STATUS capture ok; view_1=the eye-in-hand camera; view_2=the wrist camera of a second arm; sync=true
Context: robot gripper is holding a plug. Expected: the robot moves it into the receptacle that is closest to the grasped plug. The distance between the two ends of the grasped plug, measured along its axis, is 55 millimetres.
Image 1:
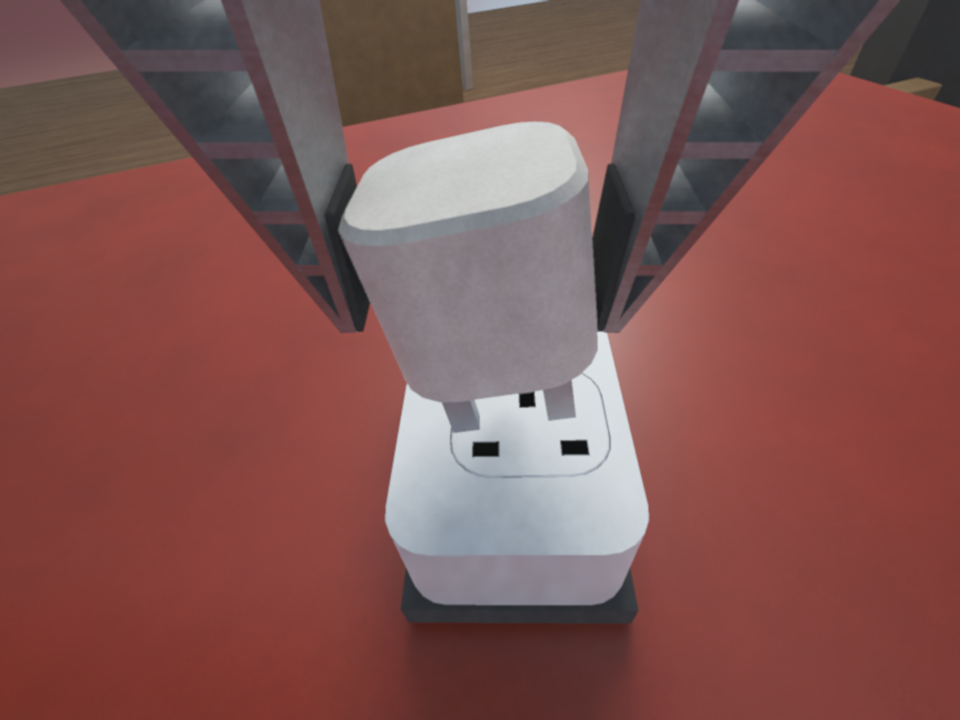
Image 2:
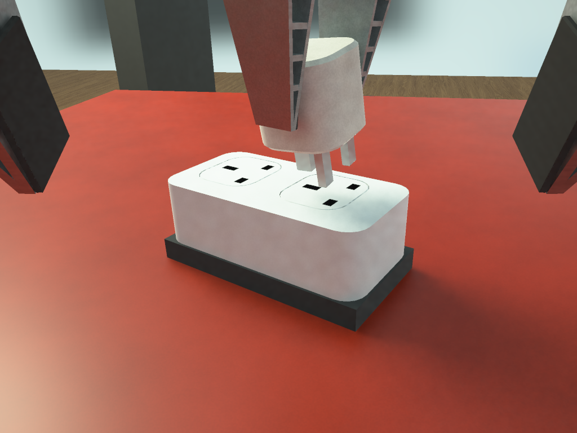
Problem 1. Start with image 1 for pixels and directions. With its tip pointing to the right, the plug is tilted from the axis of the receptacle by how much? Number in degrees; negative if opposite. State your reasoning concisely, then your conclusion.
Tip at [512, 390]
50 mm back along its center line: [465, 197]
If it were straight, that would be at [506, 201]
The difference has a component of 41.9 px to the left
At about 5.75 px/mm, that's 41.9 / 5.75 = 7.3 mm
Its rear end leans asin(7.3 / 50) = 8° that way, so its tip points to the right
Answer: 8
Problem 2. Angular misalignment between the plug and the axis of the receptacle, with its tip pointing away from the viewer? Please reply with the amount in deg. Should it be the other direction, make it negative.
-4
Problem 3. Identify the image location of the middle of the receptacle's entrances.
[528, 417]
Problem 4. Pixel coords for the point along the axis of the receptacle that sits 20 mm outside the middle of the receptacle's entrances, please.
[528, 365]
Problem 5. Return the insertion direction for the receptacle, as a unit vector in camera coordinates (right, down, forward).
[0.07, 0.69, 0.72]
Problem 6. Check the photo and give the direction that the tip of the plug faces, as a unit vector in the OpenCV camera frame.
[0.21, 0.73, 0.65]
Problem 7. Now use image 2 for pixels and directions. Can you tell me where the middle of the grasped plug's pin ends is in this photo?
[320, 171]
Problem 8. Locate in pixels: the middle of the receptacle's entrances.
[324, 190]
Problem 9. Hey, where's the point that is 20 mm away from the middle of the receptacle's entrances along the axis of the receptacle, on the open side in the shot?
[325, 150]
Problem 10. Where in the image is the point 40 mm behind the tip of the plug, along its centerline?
[307, 86]
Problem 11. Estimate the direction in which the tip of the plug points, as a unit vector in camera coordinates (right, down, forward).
[0.16, 0.85, 0.51]
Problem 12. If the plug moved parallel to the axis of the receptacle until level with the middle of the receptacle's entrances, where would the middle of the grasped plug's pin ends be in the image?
[320, 193]
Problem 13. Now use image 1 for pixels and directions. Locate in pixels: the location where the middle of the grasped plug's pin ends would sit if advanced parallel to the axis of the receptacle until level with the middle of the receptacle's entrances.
[512, 417]
